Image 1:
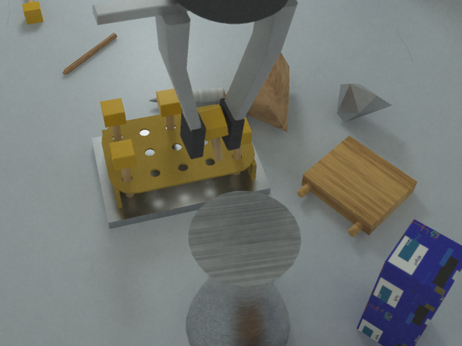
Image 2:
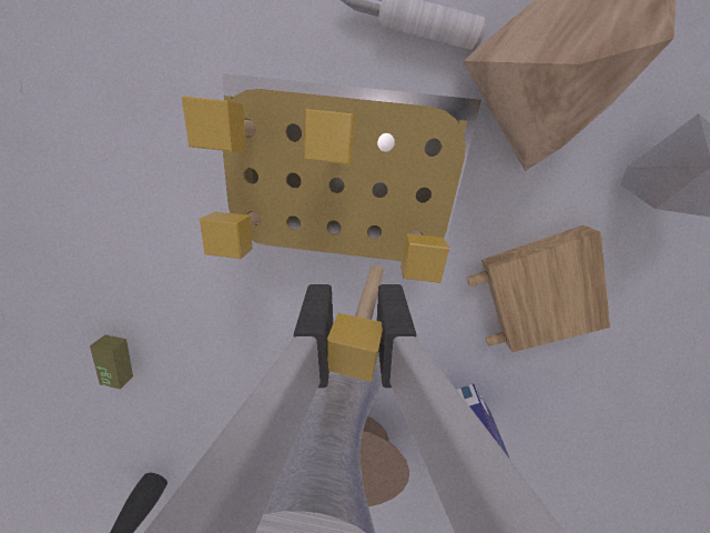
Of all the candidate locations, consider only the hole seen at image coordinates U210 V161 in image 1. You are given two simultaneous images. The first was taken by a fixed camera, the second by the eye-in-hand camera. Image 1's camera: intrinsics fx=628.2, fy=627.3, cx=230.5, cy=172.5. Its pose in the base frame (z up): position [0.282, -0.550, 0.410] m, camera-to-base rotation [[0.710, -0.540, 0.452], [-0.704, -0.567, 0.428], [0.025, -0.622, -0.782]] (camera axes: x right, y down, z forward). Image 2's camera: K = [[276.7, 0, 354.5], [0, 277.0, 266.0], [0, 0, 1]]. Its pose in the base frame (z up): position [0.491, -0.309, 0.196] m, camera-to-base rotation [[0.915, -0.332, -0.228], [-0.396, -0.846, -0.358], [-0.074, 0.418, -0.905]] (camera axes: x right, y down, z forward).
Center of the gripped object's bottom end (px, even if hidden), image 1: (218, 158)
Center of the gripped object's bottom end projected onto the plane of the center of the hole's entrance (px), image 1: (218, 173)
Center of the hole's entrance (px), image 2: (374, 232)
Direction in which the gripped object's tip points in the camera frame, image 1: [0.06, 0.46, 0.89]

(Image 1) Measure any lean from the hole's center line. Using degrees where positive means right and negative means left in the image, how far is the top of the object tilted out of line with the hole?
-5°

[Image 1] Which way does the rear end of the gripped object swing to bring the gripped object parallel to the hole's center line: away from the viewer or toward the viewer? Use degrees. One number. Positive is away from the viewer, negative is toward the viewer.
11
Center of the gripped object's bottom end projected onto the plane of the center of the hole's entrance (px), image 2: (377, 255)

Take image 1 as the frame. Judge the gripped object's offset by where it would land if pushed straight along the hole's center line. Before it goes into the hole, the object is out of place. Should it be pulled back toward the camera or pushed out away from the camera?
Pushed out
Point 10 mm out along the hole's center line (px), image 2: (374, 239)
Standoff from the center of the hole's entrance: 16.4 mm
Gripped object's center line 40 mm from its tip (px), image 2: (357, 337)
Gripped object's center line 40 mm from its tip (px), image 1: (213, 127)
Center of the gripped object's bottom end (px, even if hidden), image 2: (377, 269)
